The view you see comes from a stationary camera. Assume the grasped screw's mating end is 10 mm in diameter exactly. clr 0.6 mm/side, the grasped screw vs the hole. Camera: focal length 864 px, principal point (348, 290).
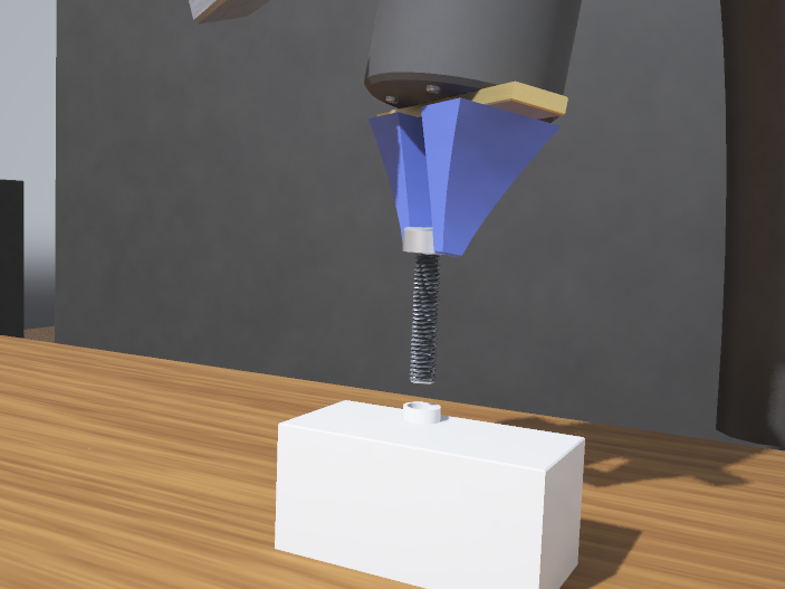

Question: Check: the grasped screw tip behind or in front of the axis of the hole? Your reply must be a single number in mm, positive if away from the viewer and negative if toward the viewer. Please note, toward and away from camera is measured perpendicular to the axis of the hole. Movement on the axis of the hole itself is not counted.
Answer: -0.9

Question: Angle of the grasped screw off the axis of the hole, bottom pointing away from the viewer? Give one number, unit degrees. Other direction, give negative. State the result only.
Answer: 0
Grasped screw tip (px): (422, 381)
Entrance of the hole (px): (422, 406)
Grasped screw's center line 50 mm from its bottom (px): (428, 247)
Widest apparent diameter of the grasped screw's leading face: 26 px
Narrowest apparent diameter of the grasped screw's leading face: 5 px
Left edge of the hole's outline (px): (407, 405)
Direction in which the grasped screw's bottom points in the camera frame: [-0.03, 0.99, 0.10]
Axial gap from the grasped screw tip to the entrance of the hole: 9.5 mm
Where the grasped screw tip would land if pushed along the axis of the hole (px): (421, 406)
